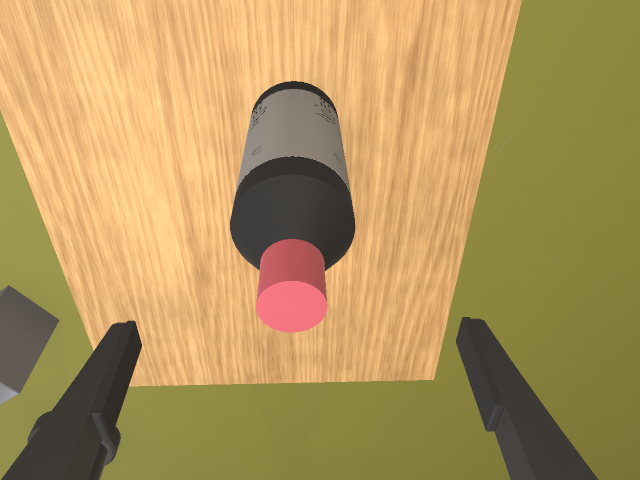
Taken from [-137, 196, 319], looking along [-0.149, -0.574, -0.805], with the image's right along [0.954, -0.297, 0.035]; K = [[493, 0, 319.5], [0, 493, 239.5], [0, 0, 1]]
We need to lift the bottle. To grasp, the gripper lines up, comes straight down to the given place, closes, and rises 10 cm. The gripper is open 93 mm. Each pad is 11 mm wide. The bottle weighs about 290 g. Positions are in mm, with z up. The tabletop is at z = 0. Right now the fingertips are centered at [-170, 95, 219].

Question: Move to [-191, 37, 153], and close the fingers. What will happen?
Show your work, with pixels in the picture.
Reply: Open fingertips: [198, 320] and [396, 318]
Their height above the table: 153 mm
Way in: clear.
Between the pads: nothing. They close 12 mm to the side of it.
Answer: The fingers miss it, and close on air.

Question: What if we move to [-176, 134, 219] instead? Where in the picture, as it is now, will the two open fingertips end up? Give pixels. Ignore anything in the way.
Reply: [37, 233] and [414, 232]
